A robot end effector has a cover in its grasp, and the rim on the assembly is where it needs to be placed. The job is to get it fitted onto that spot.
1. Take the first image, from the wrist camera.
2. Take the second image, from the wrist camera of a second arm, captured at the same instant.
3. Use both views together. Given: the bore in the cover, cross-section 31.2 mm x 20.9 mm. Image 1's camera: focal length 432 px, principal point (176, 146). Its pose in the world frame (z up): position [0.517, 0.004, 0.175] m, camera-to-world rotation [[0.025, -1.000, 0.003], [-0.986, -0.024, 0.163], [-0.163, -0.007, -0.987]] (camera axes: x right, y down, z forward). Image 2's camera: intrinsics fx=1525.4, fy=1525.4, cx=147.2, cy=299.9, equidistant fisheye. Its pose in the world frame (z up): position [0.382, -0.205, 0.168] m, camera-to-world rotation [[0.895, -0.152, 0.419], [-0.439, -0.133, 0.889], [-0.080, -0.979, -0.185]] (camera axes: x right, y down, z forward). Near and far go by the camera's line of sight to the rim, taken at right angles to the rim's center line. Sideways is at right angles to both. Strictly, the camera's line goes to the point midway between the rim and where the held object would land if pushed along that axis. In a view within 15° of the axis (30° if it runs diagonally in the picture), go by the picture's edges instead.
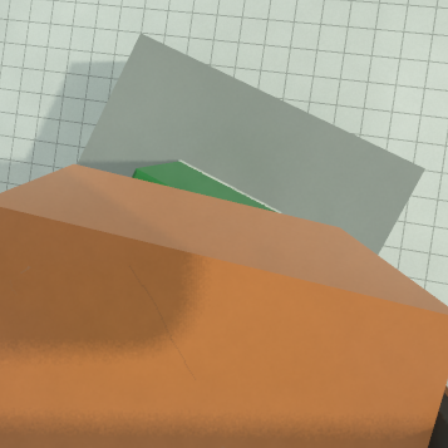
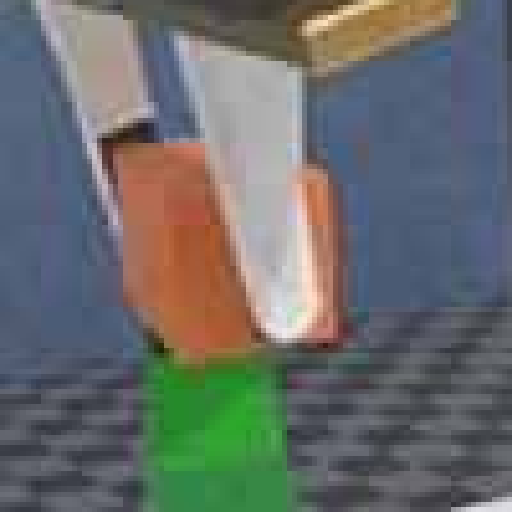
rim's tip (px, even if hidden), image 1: (171, 299)
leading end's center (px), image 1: (183, 286)
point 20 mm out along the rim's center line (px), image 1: (134, 371)
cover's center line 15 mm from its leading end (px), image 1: (182, 345)
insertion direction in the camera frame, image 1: [0.16, 0.01, 0.99]
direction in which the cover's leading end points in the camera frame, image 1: [0.03, -0.07, 1.00]
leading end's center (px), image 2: (224, 314)
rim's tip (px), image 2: (203, 334)
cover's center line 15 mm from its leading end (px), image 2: (218, 227)
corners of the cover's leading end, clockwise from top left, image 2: (124, 294), (262, 271), (335, 337), (179, 364)
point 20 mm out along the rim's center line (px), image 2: (194, 214)
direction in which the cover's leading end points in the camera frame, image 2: [0.08, 0.94, 0.33]
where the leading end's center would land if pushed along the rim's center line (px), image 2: (225, 333)
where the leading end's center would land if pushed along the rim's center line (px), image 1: (187, 279)

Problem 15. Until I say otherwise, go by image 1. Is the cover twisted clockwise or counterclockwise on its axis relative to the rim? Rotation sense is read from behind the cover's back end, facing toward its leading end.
counterclockwise

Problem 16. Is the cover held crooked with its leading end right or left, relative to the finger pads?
right

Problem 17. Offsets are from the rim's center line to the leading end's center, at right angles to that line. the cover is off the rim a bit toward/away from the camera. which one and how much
toward, 3.7 mm

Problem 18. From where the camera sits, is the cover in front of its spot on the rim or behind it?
in front

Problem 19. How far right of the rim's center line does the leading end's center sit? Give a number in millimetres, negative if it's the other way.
+0.8

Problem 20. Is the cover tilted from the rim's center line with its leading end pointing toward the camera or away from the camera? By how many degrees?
0°

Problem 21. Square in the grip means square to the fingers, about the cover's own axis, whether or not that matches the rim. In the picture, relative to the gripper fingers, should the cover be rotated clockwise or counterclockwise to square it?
It should be rotated counterclockwise.

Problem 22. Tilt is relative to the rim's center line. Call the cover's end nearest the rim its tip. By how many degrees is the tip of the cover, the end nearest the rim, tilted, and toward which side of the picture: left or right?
9° to the left

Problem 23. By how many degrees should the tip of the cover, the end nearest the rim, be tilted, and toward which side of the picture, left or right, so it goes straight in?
9° to the right
